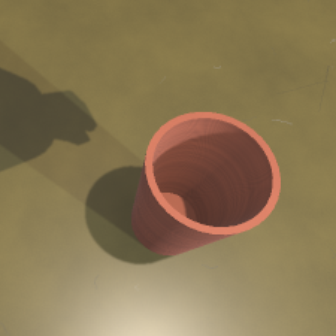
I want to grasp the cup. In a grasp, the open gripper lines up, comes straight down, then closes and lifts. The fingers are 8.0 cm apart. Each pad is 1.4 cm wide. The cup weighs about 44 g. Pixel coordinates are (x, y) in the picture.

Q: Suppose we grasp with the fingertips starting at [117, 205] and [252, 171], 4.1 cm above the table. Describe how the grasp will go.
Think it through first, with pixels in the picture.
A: Way in: clear.
The fingers overlap it by 3.9 cm from their tips.
Width at the pads: 6.1 cm
Once gripped, the pads press on it head-on.
Weight: about 44 g
Center of mass: [184, 200], 0.6 cm horizontally from the middle of where it's gripped
The pads can hold that.
Answer: It's held firmly, and lifts cleanly.
